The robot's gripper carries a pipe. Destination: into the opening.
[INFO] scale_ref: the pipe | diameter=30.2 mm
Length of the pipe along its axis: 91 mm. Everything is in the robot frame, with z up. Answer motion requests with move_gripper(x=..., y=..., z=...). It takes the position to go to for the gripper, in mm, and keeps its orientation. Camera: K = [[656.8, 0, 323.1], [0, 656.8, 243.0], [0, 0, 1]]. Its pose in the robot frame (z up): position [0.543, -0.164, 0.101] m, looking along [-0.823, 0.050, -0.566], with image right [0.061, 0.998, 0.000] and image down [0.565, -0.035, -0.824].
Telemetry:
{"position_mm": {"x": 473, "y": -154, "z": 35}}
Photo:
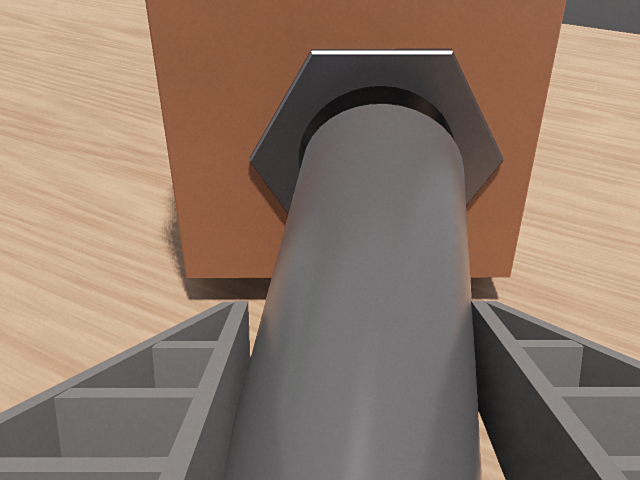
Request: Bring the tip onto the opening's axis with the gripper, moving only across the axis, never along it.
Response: move_gripper(x=473, y=-154, z=33)
